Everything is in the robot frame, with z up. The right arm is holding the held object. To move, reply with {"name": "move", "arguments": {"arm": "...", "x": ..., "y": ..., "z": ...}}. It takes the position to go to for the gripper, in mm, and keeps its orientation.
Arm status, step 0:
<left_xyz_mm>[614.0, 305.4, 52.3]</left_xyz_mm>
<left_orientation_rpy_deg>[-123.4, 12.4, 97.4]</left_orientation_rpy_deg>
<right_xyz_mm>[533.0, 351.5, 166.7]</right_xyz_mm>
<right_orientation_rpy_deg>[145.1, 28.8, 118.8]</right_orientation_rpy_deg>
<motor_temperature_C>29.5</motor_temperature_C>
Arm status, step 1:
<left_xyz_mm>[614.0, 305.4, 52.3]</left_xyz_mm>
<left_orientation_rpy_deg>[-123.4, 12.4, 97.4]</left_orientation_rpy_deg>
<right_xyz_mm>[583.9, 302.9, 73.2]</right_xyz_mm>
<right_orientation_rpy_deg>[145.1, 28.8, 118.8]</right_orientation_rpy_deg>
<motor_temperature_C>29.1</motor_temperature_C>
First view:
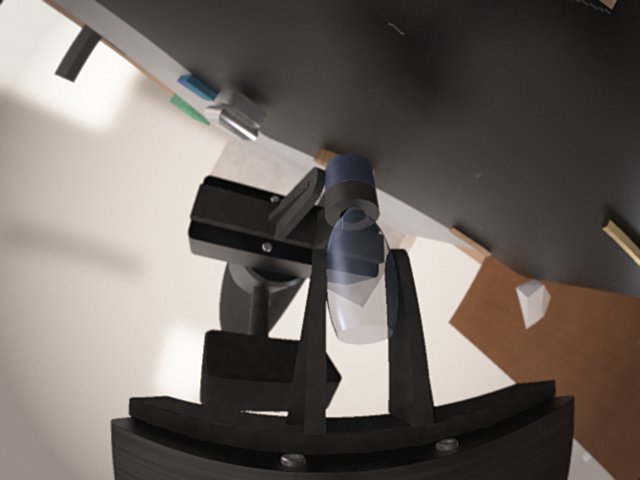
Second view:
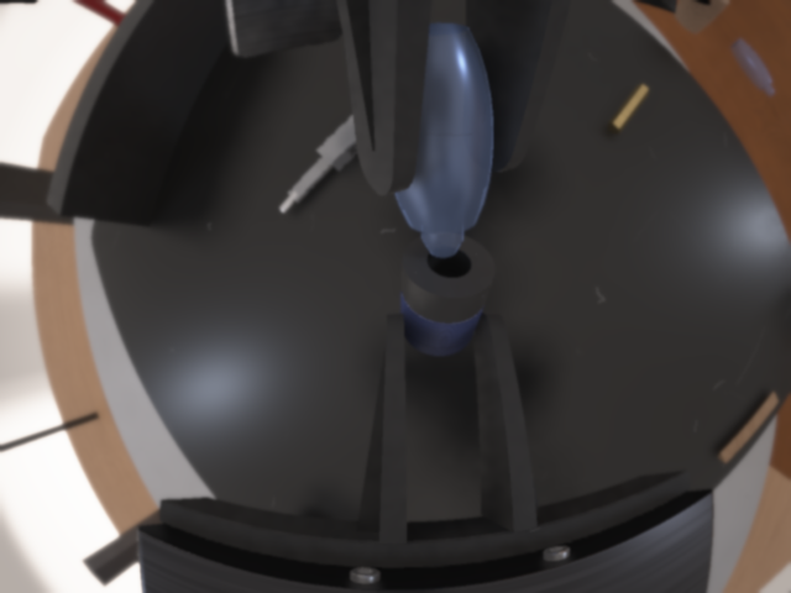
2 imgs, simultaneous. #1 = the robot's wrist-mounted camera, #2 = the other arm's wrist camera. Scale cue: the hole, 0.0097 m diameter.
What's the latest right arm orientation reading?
[145.1, 28.8, 118.8]

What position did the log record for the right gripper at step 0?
[533.0, 351.5, 166.7]

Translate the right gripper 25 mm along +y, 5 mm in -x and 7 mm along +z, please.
{"name": "move", "arguments": {"arm": "right", "x": 578.9, "y": 327.9, "z": 80.2}}
